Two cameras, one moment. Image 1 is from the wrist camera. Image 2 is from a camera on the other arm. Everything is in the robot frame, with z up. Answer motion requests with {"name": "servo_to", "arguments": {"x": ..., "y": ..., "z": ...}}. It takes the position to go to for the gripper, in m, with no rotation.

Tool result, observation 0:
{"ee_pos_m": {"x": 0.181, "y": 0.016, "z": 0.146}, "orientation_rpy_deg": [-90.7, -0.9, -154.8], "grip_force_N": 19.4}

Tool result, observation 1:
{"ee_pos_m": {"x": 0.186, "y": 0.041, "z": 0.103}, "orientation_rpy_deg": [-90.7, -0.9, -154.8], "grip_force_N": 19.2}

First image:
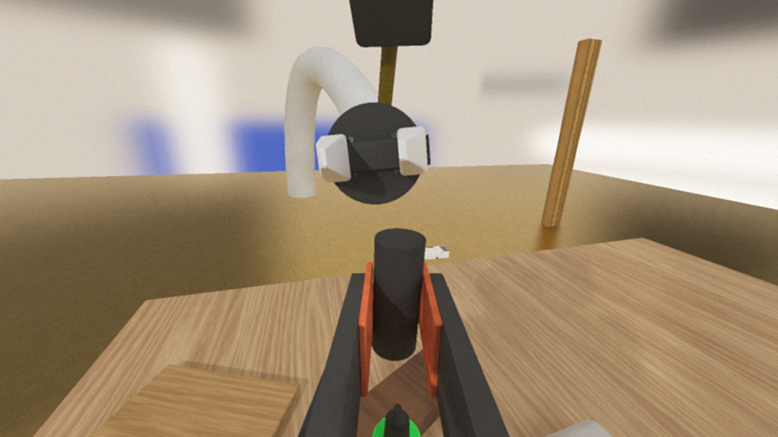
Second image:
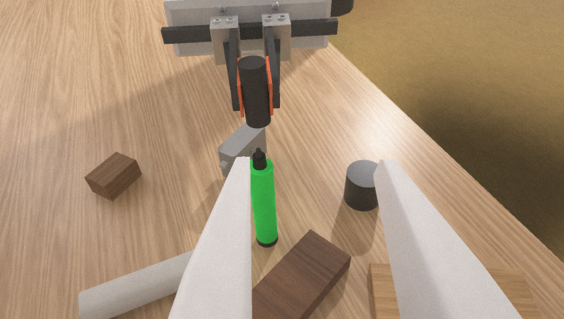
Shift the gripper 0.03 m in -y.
{"name": "servo_to", "arguments": {"x": 0.186, "y": 0.011, "z": 0.103}}

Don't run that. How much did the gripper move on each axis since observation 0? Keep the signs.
{"x": 0.005, "y": 0.025, "z": -0.043}

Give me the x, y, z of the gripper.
{"x": 0.186, "y": 0.041, "z": 0.103}

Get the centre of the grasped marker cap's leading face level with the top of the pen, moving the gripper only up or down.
{"name": "servo_to", "arguments": {"x": 0.186, "y": 0.041, "z": 0.080}}

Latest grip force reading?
19.2 N
